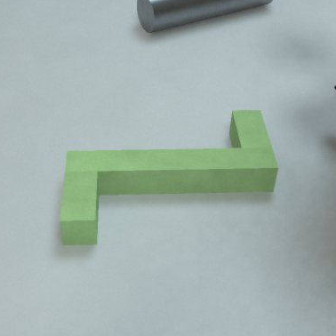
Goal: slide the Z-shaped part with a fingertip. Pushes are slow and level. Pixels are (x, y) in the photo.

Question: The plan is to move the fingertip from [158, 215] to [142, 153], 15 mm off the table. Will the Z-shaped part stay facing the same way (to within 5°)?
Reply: No
